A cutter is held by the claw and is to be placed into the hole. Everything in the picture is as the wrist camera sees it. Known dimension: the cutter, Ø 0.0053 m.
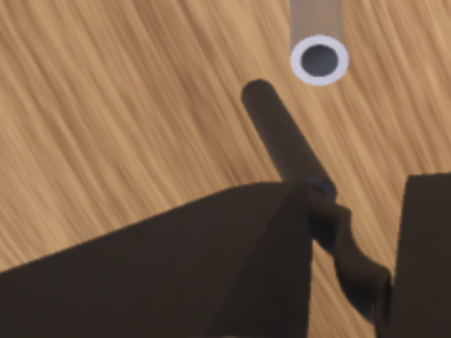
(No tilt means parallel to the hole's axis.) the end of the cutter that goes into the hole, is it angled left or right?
left
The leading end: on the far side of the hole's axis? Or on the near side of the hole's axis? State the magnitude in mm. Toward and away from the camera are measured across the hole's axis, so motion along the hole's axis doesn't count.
0 mm
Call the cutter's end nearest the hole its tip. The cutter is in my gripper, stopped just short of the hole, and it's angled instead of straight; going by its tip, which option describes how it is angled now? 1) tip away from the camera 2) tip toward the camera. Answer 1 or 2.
1
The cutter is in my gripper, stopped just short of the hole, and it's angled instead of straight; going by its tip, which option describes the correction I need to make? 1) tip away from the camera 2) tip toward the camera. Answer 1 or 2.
2
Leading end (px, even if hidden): (257, 94)
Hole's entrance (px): (319, 60)
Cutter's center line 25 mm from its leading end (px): (298, 167)
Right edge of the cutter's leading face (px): (271, 93)
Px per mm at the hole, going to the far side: 5.5
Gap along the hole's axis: 9 mm
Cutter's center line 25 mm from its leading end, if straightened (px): (254, 200)
